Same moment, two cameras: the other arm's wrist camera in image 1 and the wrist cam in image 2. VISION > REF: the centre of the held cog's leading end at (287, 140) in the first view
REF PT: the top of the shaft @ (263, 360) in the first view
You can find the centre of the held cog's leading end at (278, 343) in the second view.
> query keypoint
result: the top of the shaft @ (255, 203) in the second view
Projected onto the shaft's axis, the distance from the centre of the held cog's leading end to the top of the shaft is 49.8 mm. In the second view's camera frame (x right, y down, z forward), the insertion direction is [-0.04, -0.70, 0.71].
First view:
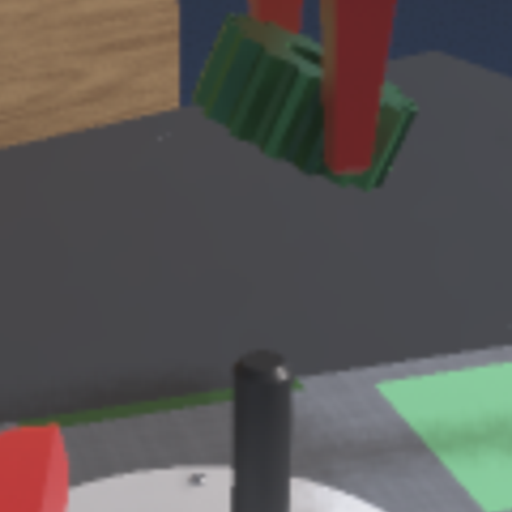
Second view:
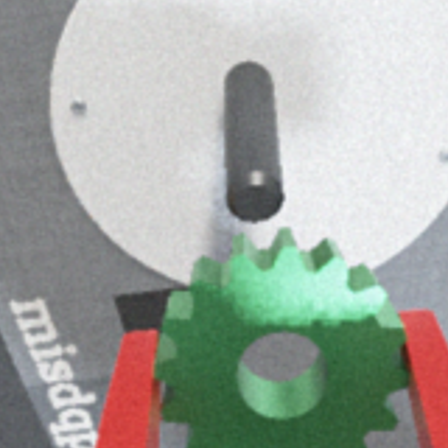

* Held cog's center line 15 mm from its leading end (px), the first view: (319, 70)
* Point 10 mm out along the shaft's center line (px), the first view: (264, 318)
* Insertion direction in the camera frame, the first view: [-0.04, 0.84, 0.54]
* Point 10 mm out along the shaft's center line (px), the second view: (257, 229)
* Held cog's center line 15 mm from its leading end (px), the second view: (282, 372)
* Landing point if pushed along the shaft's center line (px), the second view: (266, 189)
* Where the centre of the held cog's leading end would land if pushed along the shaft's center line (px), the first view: (281, 364)
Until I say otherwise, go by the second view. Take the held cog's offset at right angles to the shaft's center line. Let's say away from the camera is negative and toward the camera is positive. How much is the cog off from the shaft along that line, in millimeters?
+3.3 mm
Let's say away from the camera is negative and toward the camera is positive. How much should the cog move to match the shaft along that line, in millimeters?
-3.3 mm
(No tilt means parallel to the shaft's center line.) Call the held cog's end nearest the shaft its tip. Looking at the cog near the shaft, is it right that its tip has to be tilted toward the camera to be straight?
Yes
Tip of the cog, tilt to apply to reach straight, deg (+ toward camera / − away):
24°
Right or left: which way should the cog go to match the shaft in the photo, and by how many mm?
Left, 2.6 mm
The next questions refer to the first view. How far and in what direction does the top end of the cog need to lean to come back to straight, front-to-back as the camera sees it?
7° toward the camera
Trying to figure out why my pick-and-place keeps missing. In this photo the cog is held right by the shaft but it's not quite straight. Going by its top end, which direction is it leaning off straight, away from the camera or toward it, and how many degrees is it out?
Away from the camera, 7°
